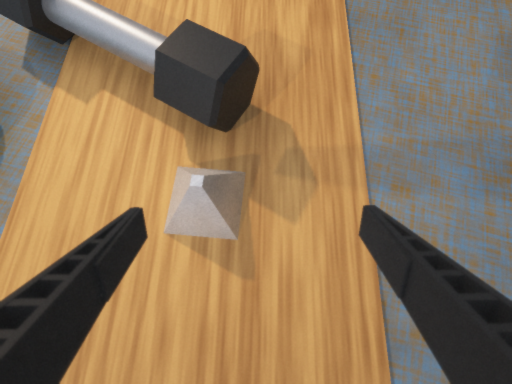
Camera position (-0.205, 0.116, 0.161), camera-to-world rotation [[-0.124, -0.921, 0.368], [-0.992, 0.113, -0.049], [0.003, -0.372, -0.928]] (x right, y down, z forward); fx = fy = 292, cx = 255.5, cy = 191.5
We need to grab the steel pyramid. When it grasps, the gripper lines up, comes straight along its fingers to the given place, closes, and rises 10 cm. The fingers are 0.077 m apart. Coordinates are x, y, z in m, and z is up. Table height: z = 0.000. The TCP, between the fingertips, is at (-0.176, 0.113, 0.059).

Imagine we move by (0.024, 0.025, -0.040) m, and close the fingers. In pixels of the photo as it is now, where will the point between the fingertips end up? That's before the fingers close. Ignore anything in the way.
(200, 203)

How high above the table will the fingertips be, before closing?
0.020 m

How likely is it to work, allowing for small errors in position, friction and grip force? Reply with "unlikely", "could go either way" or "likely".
unlikely
